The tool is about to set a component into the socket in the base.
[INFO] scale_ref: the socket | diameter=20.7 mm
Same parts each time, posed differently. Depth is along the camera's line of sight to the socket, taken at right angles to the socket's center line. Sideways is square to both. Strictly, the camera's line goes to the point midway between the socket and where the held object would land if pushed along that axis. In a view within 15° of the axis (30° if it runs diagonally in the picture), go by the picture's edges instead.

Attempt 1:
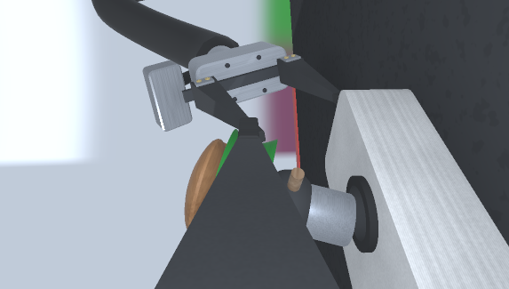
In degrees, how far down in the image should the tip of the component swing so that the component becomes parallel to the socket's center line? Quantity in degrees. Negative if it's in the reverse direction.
-15.3
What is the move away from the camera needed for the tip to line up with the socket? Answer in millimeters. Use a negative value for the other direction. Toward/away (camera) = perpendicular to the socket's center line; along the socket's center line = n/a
-2
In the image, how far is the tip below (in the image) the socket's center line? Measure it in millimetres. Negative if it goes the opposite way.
3
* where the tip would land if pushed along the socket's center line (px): (356, 219)

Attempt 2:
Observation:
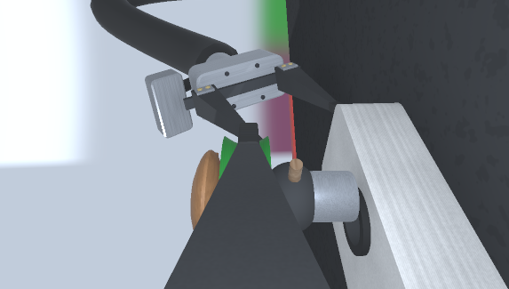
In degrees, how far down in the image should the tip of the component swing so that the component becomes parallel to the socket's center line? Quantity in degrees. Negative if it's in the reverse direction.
-1.6
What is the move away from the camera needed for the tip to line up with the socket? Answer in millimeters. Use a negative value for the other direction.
10
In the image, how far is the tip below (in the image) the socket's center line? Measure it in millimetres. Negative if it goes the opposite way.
-9
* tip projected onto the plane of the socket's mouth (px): (355, 195)

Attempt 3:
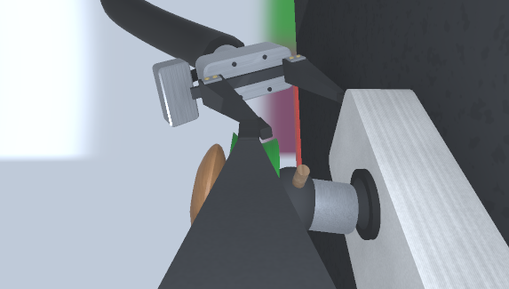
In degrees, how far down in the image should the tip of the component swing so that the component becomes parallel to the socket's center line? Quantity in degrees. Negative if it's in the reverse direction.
-7.3
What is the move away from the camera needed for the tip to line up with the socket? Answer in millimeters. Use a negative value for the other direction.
1
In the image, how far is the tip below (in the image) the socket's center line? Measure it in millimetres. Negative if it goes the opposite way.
2
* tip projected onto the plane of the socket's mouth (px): (361, 208)

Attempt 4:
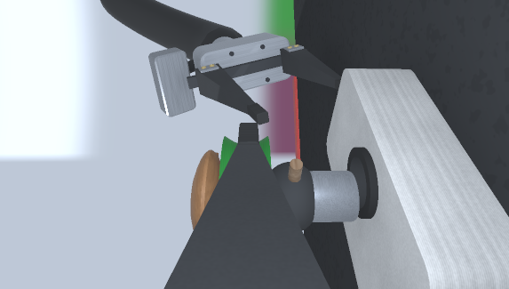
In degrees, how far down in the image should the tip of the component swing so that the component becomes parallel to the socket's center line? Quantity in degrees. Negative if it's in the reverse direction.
0.0
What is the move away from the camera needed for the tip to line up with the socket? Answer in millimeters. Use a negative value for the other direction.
-3
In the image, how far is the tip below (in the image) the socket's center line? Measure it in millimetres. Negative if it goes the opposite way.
5
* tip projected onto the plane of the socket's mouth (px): (356, 195)
